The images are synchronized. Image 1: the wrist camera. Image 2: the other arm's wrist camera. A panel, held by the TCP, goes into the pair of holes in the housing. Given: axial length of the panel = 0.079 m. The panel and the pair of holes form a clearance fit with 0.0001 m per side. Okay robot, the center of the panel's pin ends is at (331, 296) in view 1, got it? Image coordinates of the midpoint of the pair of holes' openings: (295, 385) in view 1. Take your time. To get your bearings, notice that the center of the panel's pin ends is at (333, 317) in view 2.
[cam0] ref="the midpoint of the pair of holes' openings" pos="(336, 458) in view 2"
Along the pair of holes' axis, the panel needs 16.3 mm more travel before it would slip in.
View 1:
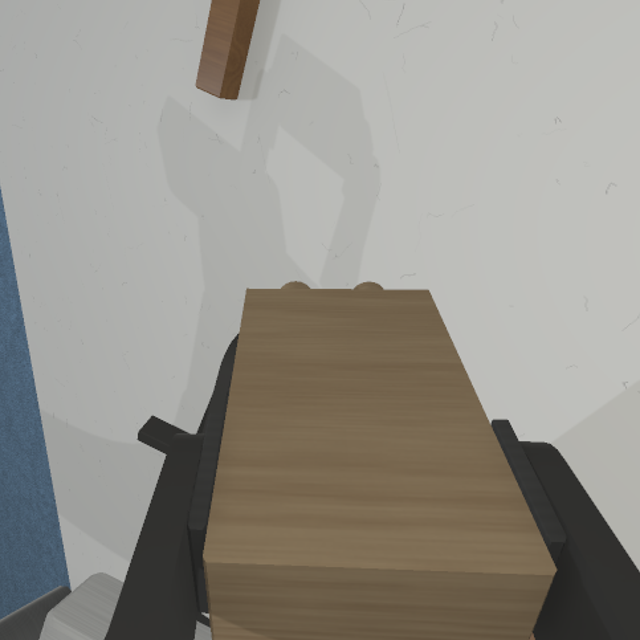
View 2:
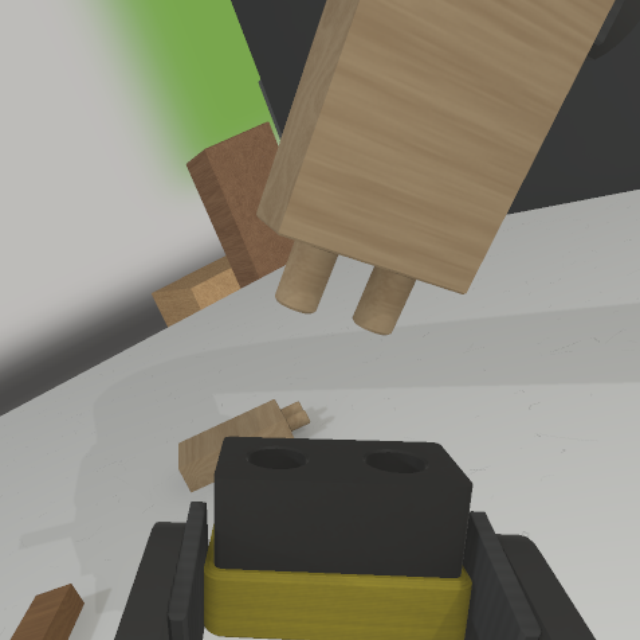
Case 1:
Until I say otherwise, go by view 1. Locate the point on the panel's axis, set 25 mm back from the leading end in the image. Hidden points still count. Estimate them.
(338, 354)

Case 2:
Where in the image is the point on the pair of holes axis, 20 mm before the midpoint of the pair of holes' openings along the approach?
(275, 415)

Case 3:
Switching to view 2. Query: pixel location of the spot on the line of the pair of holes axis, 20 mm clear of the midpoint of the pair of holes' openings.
(344, 320)

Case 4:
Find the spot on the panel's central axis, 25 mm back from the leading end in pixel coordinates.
(387, 187)

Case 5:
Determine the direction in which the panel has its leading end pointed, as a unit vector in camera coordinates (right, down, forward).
[-0.32, 0.86, 0.40]

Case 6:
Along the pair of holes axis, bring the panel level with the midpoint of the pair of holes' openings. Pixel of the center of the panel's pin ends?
(329, 397)

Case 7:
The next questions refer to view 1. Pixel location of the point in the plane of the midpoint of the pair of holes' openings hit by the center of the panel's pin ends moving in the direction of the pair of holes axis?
(343, 280)

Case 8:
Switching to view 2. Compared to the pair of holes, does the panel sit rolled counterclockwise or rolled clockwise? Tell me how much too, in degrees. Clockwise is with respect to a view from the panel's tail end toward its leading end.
17° counterclockwise

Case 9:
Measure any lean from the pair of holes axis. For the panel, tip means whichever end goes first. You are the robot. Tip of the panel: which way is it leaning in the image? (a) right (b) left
b

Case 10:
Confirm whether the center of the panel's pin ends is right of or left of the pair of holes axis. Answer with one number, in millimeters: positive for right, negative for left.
-1.7

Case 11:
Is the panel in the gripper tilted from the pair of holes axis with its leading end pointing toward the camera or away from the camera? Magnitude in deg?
6° away

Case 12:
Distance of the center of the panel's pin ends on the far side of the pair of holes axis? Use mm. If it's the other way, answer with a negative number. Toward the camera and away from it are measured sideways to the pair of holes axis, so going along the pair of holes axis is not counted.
34.1

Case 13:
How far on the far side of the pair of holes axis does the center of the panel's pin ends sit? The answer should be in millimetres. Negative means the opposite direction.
34.1

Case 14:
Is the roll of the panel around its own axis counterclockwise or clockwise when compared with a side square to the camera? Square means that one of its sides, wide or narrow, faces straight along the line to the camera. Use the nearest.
Counterclockwise
